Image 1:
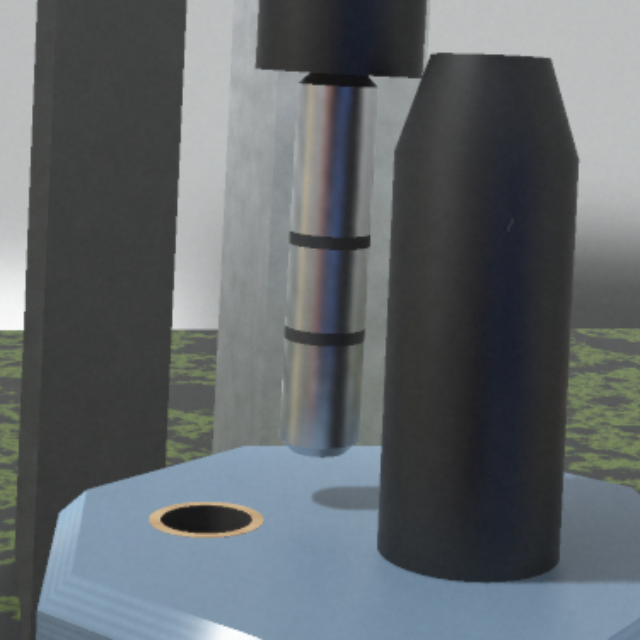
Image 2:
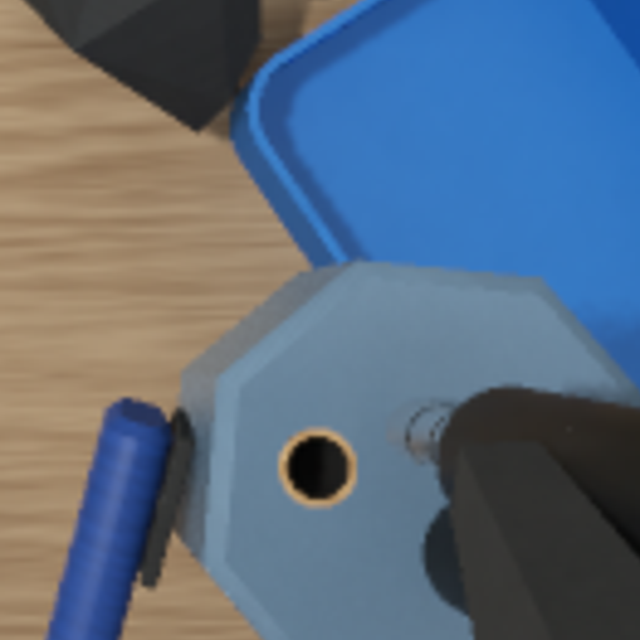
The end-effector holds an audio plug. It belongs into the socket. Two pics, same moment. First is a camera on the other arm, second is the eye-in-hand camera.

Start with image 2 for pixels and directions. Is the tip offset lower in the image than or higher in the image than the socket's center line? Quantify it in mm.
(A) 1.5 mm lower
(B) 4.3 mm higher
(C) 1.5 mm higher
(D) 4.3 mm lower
B

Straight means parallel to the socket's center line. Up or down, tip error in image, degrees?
Up 2°

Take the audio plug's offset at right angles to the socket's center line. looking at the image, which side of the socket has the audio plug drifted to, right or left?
right

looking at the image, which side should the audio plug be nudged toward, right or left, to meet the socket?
left

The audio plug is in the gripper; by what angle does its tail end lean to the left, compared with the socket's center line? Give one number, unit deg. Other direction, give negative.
0

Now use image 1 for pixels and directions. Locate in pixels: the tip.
(318, 449)

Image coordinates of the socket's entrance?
(206, 519)

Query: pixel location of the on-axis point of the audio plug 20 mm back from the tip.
(332, 200)

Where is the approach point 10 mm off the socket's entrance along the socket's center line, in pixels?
(211, 387)

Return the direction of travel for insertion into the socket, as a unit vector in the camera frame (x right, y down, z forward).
[-0.04, 1.00, 0.04]

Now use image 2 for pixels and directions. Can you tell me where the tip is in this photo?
(413, 429)

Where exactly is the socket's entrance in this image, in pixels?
(317, 467)

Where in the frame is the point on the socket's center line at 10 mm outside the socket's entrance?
(338, 476)

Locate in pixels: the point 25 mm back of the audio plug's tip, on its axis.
(492, 455)

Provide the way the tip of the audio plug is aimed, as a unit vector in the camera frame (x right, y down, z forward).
[-0.01, 0.09, 1.00]

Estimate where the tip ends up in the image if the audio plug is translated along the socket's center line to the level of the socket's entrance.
(403, 427)

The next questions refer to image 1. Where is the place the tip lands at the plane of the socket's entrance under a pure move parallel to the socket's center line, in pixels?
(316, 498)

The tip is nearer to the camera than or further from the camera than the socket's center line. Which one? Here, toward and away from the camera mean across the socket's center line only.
Further
